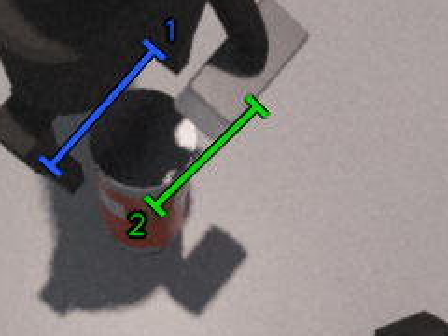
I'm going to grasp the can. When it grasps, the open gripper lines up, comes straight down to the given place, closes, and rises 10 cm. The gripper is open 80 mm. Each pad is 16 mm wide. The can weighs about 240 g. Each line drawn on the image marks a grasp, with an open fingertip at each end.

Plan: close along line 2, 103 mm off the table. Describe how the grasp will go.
A finger hits the can on the way in.
